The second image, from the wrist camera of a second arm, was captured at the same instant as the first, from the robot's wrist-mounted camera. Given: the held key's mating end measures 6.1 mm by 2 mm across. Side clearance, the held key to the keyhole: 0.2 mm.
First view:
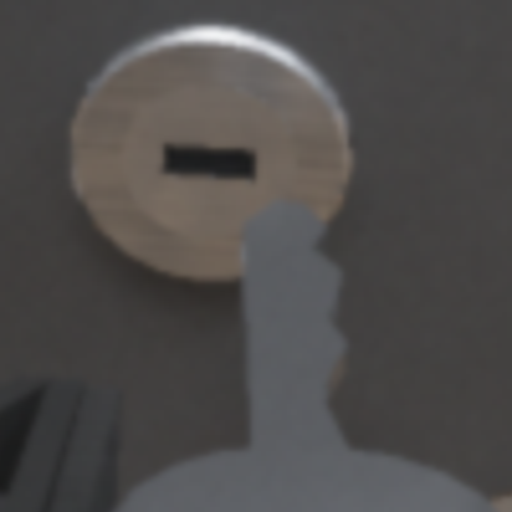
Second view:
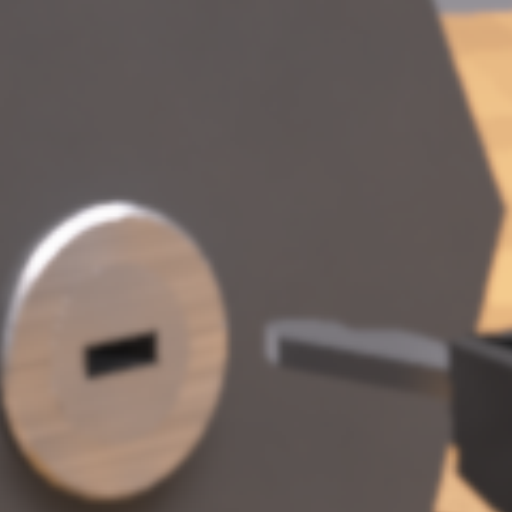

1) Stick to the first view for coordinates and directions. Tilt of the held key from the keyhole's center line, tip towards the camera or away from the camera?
towards
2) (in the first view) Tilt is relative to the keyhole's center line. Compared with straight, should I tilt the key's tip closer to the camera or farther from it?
Farther from the camera.
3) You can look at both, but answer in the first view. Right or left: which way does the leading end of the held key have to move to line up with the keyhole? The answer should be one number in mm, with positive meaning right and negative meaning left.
-5.6
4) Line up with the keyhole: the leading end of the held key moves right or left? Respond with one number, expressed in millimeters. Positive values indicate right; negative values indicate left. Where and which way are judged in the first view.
-5.6
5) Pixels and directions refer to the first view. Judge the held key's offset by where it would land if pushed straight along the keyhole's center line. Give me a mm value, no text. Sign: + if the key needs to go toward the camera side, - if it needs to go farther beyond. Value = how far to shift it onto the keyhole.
-1.4
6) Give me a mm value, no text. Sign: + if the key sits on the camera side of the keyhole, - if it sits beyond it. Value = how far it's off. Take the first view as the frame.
1.4
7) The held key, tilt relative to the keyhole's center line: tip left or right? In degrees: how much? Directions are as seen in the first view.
left, 4 deg
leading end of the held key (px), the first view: x=287, y=214
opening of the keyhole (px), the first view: x=209, y=162
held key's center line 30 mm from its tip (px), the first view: x=308, y=499
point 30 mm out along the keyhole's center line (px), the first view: x=181, y=397
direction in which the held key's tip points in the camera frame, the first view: [-0.07, -0.46, 0.89]
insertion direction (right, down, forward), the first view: [-0.01, -0.41, 0.91]
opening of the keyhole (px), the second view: x=120, y=355
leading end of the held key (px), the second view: x=275, y=336
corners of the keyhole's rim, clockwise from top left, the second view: x=82, y=345, x=156, y=329, x=158, y=364, x=84, y=381
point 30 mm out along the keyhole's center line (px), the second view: x=440, y=408
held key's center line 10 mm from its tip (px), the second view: x=388, y=358
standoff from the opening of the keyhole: 9.3 mm
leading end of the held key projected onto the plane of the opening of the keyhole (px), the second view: x=182, y=322
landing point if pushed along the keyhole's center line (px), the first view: x=290, y=151
